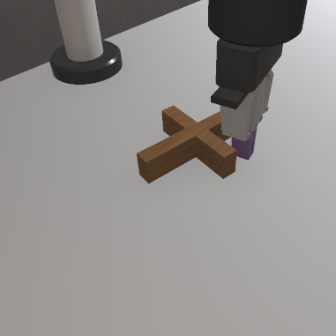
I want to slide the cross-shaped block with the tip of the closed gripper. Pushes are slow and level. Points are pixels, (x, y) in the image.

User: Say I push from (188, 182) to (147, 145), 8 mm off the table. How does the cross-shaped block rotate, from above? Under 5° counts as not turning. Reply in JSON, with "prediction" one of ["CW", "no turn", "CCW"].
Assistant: {"prediction": "CW"}
